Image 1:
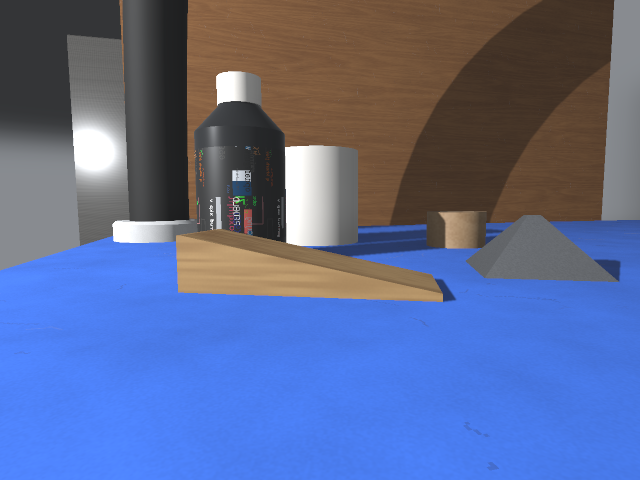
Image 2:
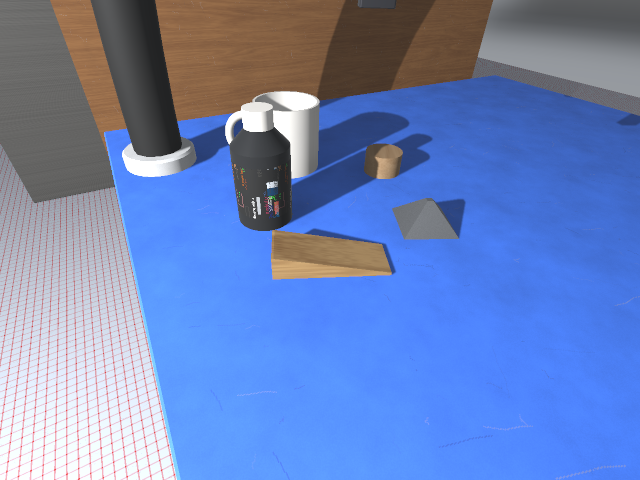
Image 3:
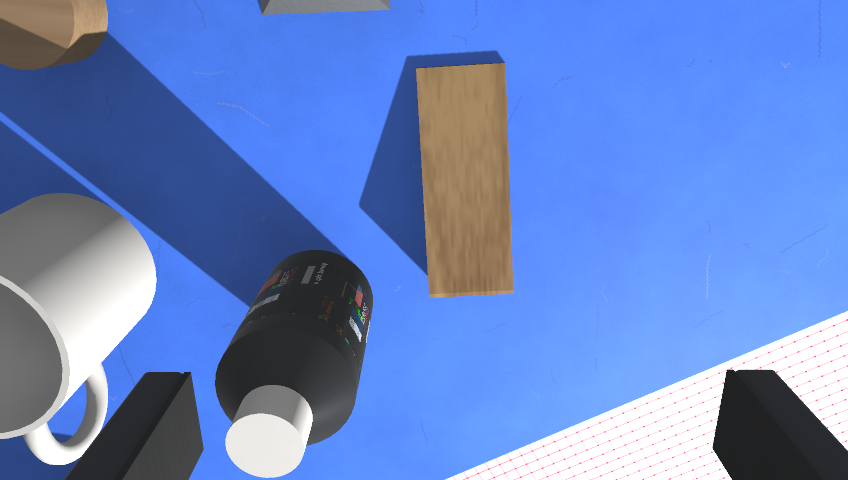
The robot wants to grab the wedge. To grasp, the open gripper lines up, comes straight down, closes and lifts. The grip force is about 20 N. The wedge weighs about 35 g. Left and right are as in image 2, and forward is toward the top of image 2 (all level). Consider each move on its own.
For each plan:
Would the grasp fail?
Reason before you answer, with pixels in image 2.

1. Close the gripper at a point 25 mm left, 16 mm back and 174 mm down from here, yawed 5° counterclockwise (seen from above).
Open fingertips: (310, 209) and (322, 279)
Their height above the table: 28 mm
Way in: clear.
Between the pads: nothing. They close 10 mm short of it.
Answer: Yes.

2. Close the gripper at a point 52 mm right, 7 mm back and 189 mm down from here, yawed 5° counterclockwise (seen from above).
Open fingertips: (385, 219) and (416, 287)
Their height above the table: 13 mm
Way in: clear.
Between the pads: nothing. They close 51 mm to the side of it.
Answer: Yes.

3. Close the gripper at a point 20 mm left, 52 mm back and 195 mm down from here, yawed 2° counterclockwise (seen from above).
Open fingertips: (316, 251) and (324, 336)
Their height above the table: 7 mm
Way in: a finger hits the wedge at (307, 242).
Answer: Yes.

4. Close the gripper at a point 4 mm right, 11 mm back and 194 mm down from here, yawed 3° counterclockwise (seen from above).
Open fingertips: (340, 224) and (354, 293)
Their height above the table: 8 mm
Way in: clear.
The fingers overlap it by 4 mm from their tips.
Width at the pads: 40 mm
Once gripped, the pads press on it head-on.
Weight: about 35 g
Center of mass: (315, 255), 28 mm horizontally from the middle of where it's gripped
The pads can hold that.
Answer: No.

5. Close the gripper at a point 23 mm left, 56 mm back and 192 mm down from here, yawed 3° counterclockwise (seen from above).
Open fingertips: (313, 250) and (321, 337)
Their height above the table: 10 mm
Way in: a finger hits the wedge at (304, 243).
Answer: Yes.
